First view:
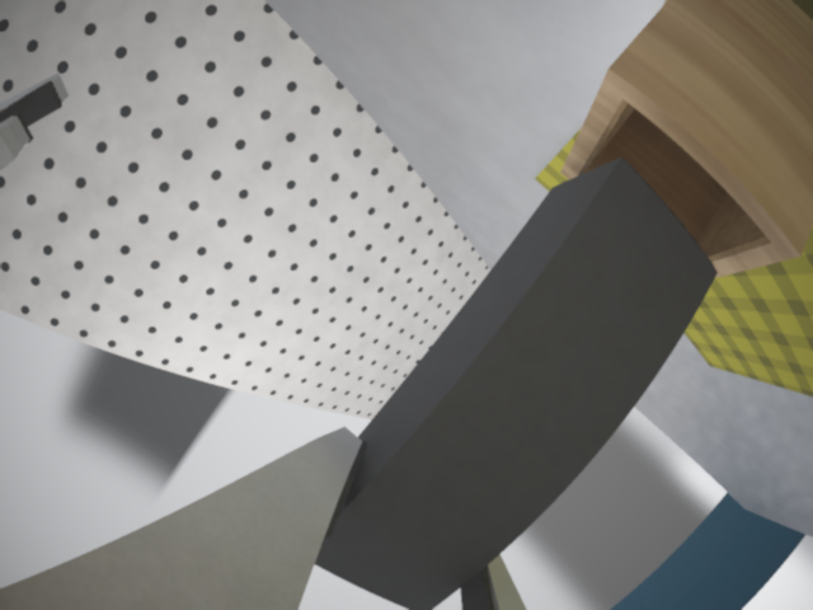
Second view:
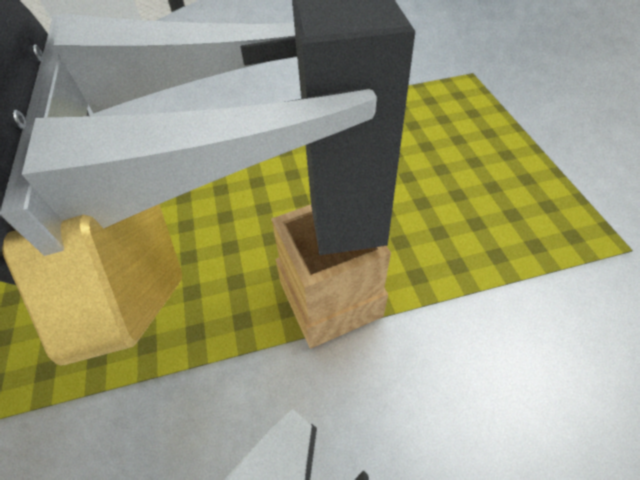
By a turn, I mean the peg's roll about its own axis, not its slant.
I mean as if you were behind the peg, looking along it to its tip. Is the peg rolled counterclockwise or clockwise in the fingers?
Clockwise
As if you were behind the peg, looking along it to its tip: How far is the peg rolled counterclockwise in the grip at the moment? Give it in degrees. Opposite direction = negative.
-6.5
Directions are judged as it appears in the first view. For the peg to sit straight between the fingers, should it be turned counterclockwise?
Yes
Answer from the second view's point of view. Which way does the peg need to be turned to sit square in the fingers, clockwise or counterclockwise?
Counterclockwise
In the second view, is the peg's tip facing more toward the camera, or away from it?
Away
